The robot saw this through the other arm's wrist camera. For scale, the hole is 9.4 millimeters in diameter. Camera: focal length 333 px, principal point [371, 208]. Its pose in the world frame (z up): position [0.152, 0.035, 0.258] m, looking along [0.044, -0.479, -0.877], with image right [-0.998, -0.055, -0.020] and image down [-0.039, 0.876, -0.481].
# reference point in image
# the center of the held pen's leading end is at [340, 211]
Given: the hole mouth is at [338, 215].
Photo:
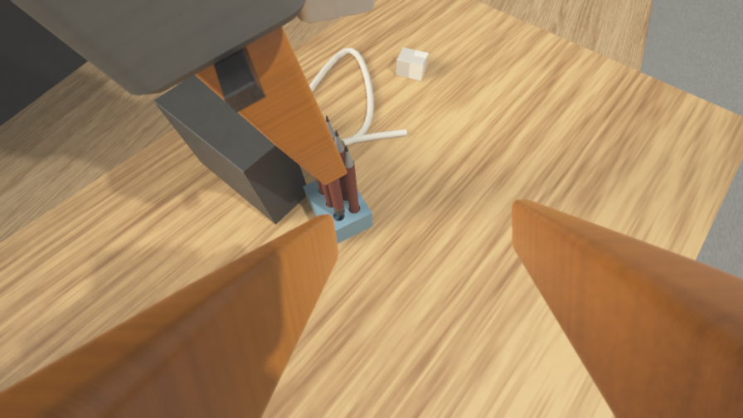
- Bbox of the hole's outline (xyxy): [333, 210, 344, 221]
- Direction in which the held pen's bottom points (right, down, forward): [0.02, 0.48, 0.88]
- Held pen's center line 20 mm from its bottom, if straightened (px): [337, 198]
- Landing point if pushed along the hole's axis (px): [340, 215]
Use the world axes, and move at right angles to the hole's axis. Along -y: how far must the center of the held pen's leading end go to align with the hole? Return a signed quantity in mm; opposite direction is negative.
-0.8
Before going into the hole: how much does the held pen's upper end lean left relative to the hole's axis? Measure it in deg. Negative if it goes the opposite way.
0
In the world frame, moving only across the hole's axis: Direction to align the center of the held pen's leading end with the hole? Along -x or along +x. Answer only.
+x
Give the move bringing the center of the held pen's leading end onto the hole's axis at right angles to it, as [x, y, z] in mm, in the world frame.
[1.3, 0.8, 0.0]
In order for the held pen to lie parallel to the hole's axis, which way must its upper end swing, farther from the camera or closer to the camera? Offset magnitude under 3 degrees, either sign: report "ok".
ok
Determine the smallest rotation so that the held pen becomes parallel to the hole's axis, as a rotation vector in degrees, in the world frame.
[0, 0, 0]
